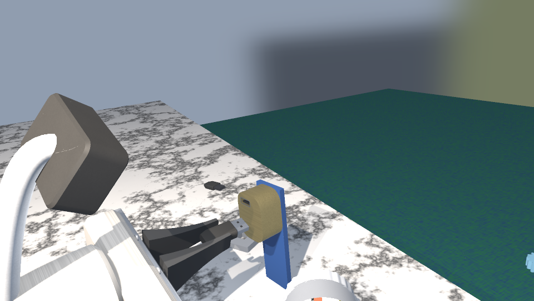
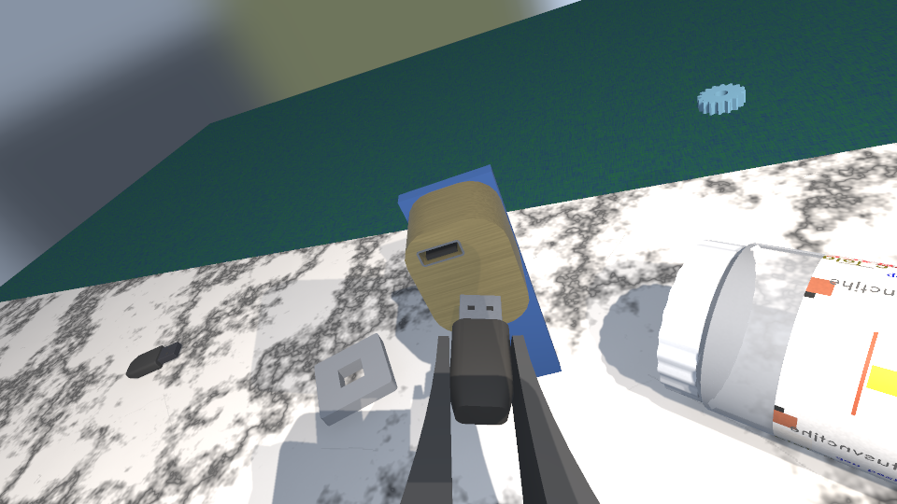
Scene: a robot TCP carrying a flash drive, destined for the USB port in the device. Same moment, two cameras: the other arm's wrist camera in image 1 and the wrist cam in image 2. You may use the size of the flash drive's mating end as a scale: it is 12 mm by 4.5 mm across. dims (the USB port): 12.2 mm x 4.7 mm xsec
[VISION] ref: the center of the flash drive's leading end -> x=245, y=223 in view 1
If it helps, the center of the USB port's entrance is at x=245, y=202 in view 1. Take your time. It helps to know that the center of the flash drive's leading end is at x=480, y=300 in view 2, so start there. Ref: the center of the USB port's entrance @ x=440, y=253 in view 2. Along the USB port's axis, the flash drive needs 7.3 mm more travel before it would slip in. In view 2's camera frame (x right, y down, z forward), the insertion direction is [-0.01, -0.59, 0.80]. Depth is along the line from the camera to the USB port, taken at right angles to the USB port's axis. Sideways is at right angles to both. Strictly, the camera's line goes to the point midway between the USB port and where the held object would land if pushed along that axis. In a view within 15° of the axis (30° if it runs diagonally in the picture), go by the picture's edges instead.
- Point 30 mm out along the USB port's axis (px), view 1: x=215, y=214
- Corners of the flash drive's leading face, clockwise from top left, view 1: x=241, y=217, x=249, y=226, x=248, y=230, x=240, y=221
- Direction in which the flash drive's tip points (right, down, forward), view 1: [0.80, -0.24, 0.55]
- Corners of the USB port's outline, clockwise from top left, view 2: x=418, y=253, x=457, y=241, x=462, y=253, x=424, y=265
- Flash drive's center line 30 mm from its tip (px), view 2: x=481, y=382
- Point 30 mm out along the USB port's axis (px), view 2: x=440, y=326
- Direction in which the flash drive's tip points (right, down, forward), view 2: [0.04, -0.60, 0.80]
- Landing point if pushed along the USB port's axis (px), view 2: x=478, y=284
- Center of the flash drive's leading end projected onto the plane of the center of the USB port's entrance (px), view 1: x=251, y=220
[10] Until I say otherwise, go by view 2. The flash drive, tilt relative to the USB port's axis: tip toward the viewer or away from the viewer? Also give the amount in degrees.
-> 0°
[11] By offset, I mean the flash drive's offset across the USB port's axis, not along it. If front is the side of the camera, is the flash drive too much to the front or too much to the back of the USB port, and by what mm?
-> Too much to the back, 13 mm.
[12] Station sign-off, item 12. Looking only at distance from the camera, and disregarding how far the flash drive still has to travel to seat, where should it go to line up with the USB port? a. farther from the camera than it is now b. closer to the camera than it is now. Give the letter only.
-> b
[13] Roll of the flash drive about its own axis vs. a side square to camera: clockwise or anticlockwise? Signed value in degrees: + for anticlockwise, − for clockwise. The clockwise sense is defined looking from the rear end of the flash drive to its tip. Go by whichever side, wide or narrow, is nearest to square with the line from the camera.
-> -3
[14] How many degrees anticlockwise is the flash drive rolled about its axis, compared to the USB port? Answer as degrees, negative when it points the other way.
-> -20
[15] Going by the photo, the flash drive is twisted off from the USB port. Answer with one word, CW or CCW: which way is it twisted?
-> CW
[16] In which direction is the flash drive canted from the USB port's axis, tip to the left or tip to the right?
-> Right
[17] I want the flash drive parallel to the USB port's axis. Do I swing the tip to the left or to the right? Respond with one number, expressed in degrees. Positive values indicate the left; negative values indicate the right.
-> 3
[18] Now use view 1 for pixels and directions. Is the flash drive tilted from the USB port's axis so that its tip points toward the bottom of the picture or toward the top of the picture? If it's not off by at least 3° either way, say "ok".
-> ok
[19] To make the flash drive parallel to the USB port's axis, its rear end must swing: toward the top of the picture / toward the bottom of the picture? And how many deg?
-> Down, 2°
